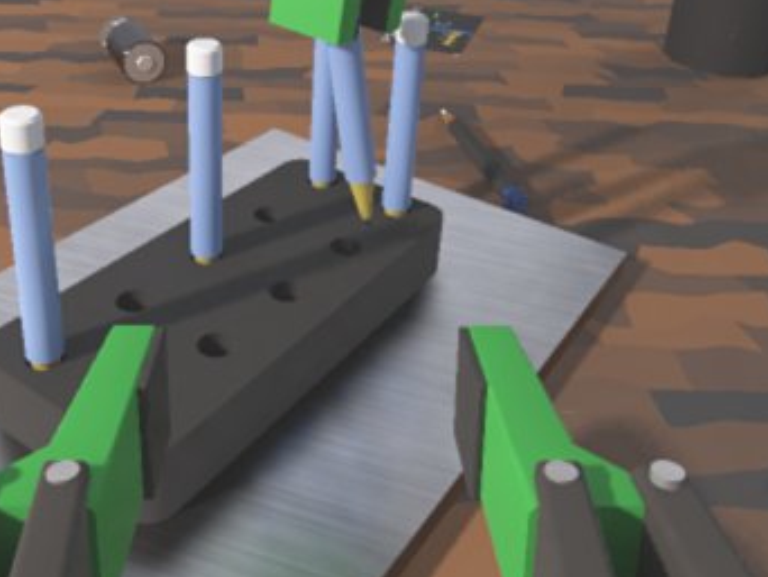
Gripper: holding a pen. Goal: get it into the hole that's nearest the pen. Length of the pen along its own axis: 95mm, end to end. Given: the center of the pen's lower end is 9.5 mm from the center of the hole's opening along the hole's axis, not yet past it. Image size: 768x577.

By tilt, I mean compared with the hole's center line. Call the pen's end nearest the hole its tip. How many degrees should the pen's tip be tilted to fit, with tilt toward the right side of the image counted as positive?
-9.5°

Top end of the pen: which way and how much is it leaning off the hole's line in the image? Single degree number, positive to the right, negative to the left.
-9.5°

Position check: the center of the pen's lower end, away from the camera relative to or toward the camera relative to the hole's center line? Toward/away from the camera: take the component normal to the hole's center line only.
toward

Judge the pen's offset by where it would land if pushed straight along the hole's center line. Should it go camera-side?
No.

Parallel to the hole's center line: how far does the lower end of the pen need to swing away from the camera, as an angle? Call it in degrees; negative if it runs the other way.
-5.9

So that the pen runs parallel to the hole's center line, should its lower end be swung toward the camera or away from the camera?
toward
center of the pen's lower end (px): [368, 229]
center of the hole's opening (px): [345, 246]
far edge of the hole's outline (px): [346, 237]
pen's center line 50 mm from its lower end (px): [351, 99]
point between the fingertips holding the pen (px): [336, 25]
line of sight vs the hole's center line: 57.5 deg
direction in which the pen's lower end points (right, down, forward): [0.13, 0.86, 0.49]
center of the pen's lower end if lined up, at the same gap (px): [347, 222]
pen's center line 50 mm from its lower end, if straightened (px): [378, 92]
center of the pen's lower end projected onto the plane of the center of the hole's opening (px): [366, 253]
